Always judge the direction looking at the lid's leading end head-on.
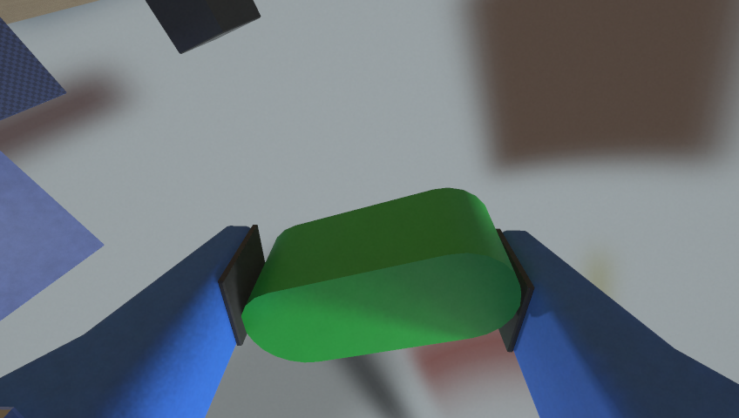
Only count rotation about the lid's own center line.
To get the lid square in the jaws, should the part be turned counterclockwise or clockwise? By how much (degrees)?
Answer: Counterclockwise, 19 degrees
